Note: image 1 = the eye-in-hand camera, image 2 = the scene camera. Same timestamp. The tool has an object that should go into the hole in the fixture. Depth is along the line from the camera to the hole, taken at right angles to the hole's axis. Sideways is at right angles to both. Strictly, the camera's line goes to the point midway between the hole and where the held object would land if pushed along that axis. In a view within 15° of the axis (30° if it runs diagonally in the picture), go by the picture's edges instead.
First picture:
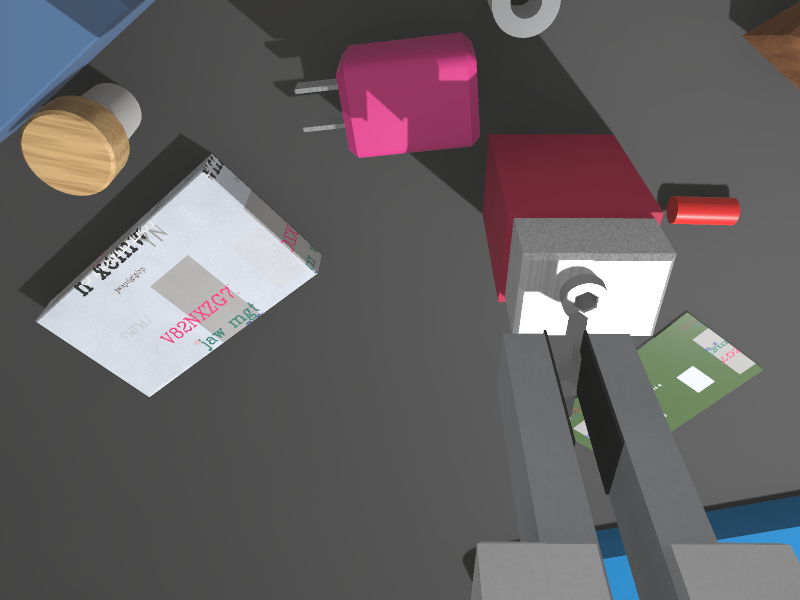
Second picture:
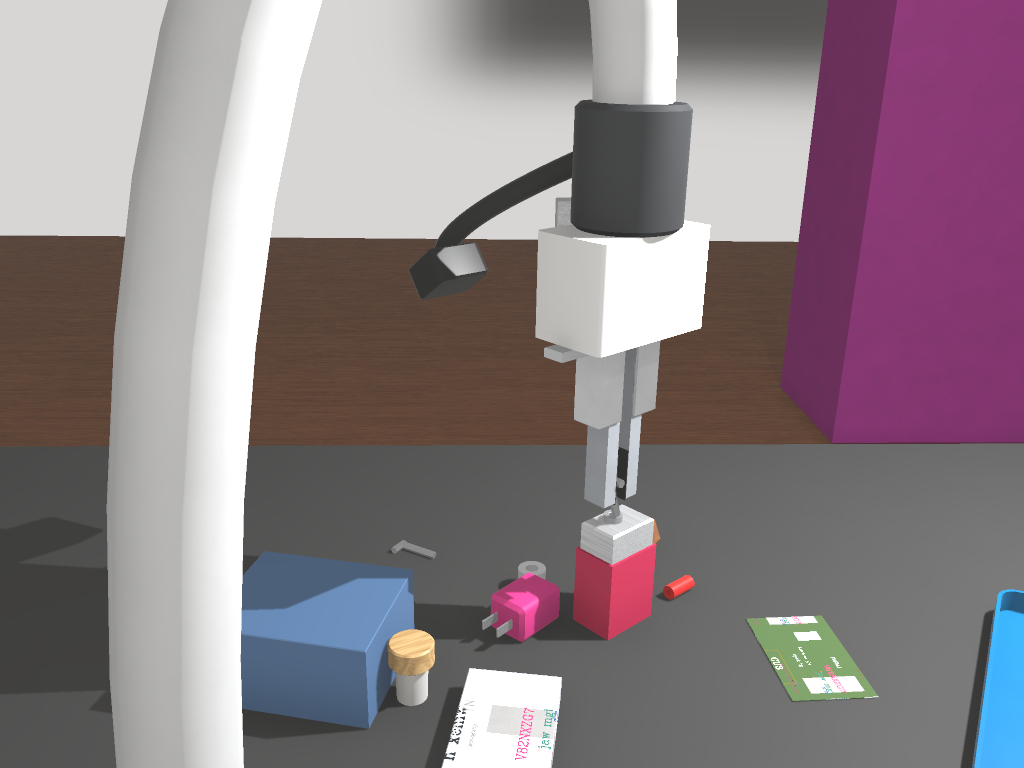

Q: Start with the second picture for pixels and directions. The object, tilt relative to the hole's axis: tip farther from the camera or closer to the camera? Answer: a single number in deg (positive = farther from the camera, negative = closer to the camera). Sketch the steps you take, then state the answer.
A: If it were straight, the object would be seen about 62° from end-on
It's seen about 49° from end-on
Its rear end leans 62 - 49 = 13° closer to the camera, so its tip points farther from the camera
Answer: 13
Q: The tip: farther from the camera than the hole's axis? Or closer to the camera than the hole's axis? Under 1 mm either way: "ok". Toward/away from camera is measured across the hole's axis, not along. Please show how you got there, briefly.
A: The second picture: tip at [616, 514], hole at [613, 514]
The first picture: tip at [577, 319], hole at [586, 302]
Let g be the gap along the axis, d the offset away from the second picture's camera, and s the offset to the right in the second picture
s ≈ 2.2 mm
In the second picture it looks -0.4 mm out along the axis: 0.89 g + 0.46 d = -0.4
In the first picture it looks -3.5 mm across the axis (right is positive): 0.96 d + 0.27 s = -3.5
Solving: g = 1.8 mm, d = -4.3 mm
Answer: closer
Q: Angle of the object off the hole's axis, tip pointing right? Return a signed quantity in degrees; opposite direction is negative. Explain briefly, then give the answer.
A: Tip at [616, 514]
10 mm back along its center line: [614, 503]
If it were straight, that would be at [617, 501]
The difference has a component of 3.0 px left
At about 1.55 px/mm, that's 3.0 / 1.55 = 1.9 mm
Its rear end leans asin(1.9 / 10) = 11° that way, so its tip points right
Answer: 11
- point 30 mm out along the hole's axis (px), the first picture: [614, 381]
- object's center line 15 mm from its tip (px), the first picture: [571, 355]
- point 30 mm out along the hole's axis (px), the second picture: [615, 472]
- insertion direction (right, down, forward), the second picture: [-0.02, 0.94, 0.34]
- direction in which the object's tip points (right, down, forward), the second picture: [0.21, 0.83, 0.52]
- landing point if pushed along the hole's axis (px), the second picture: [616, 517]
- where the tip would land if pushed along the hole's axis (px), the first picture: [576, 315]
